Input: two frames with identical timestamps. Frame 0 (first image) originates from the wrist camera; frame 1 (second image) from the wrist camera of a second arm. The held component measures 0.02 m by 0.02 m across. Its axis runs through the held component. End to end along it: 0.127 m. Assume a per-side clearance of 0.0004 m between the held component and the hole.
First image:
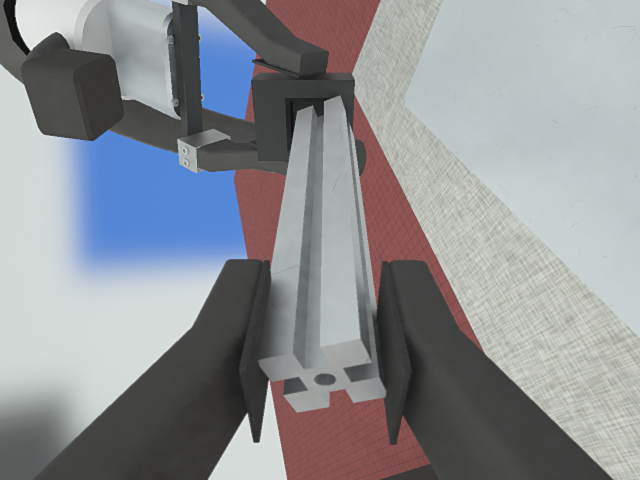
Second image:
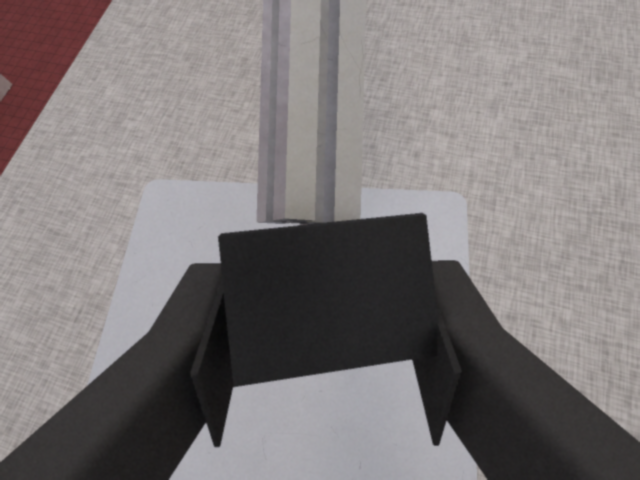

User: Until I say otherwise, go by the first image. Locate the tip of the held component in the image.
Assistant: (326, 124)
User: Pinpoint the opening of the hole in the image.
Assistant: (313, 126)
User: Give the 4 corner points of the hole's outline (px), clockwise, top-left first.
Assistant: (289, 102), (336, 102), (335, 148), (291, 148)
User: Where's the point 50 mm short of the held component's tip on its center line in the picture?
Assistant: (326, 179)
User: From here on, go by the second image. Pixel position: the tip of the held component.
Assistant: (306, 222)
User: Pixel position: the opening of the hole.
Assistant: (315, 229)
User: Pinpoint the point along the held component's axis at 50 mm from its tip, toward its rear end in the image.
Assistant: (311, 30)
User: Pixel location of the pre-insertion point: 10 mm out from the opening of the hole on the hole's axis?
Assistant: (310, 188)
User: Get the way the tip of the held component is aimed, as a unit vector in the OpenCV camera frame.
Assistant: [-0.03, 1.00, -0.02]
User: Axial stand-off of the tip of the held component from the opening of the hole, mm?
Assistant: 2 mm
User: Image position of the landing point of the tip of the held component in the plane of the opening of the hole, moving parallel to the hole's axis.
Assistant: (307, 231)
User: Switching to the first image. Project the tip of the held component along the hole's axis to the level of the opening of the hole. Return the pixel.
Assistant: (326, 123)
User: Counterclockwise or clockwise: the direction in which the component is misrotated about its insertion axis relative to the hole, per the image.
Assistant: counterclockwise
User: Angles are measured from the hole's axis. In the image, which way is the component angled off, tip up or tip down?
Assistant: Tip up
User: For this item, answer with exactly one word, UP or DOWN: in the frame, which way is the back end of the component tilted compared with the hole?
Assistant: DOWN
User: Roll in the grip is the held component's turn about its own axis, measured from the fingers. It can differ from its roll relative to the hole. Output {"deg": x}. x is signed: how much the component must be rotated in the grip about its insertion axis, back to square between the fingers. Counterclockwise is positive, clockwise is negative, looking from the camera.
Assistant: {"deg": -20}
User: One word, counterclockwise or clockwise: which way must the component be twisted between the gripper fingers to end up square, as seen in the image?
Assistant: clockwise
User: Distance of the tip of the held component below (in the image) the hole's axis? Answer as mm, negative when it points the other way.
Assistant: -1
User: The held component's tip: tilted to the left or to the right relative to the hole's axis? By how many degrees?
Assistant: 0 degrees
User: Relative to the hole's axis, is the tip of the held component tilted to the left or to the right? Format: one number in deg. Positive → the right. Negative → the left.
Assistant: 0
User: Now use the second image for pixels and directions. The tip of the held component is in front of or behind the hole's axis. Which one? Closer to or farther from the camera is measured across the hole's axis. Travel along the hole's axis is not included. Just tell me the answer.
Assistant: Behind
